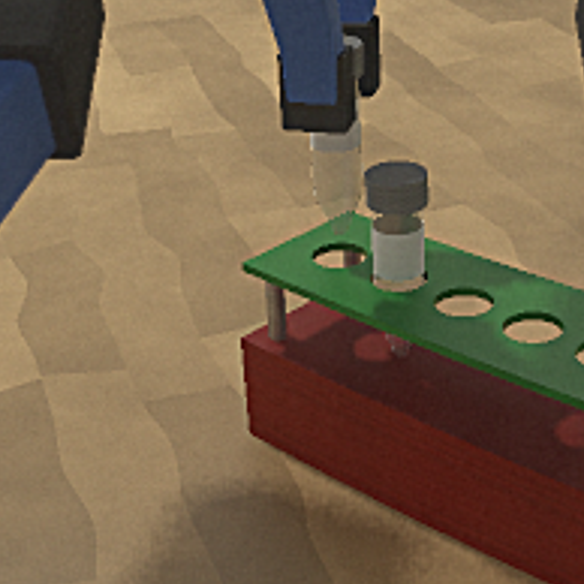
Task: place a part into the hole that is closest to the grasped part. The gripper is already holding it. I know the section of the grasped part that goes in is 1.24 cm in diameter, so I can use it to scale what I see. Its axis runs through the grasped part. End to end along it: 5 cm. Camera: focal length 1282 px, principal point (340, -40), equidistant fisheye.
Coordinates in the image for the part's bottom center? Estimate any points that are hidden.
(340, 232)

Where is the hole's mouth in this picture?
(339, 255)

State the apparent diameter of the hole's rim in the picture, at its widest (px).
55

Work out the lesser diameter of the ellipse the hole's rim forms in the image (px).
25

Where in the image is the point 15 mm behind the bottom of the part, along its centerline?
(337, 177)

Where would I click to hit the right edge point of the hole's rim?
(367, 253)

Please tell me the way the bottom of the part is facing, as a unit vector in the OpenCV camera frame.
[0.04, 0.97, 0.24]

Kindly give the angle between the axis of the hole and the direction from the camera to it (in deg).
63

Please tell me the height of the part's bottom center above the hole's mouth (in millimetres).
6

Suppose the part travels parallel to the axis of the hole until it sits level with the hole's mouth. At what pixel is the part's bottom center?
(341, 253)

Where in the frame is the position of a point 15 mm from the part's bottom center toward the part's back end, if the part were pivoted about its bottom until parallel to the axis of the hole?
(337, 177)

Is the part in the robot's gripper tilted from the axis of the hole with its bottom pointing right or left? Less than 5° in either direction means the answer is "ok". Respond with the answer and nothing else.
ok

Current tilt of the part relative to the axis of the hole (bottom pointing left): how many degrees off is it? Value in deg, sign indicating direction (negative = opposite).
0

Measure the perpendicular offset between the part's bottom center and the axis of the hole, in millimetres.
1
